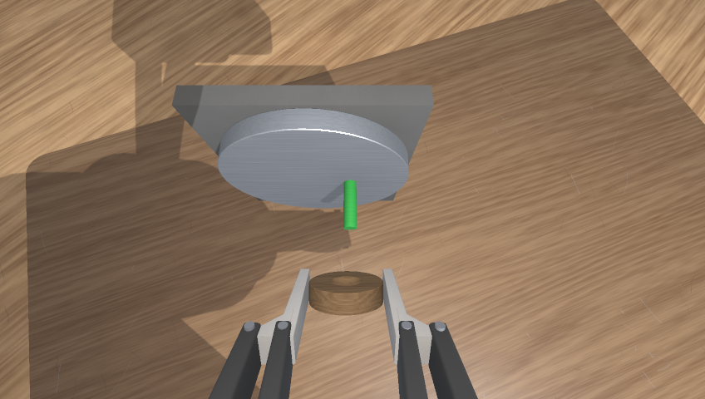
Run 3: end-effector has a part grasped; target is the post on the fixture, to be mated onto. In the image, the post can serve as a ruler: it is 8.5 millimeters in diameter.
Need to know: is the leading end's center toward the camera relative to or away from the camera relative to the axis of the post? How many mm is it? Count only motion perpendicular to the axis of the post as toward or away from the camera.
Can't tell exactly from this view: somewhere between 3.0 mm toward and 8.0 mm away. A closer look or another angle would help.

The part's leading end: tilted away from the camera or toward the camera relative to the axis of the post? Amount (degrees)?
Toward, 20.3°

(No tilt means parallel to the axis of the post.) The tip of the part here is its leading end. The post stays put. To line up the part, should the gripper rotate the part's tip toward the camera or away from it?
Rotate the tip 20.3° away from the camera.

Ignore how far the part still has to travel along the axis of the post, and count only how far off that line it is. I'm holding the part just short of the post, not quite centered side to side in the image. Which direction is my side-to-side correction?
Rightward.

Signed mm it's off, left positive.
2.3 mm

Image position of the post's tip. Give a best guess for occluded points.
(350, 228)

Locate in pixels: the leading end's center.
(346, 280)

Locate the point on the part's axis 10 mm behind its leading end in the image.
(346, 296)

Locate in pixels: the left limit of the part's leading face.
(309, 280)

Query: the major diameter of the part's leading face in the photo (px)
74 px

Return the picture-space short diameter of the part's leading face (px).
22 px

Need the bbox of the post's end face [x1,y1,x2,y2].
[343, 226, 356, 229]

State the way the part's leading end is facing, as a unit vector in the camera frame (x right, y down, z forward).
[0.00, -1.00, -0.04]

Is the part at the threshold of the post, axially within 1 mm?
No

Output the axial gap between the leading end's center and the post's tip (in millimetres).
32.2 mm

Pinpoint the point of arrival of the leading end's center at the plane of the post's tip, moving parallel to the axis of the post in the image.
(346, 229)
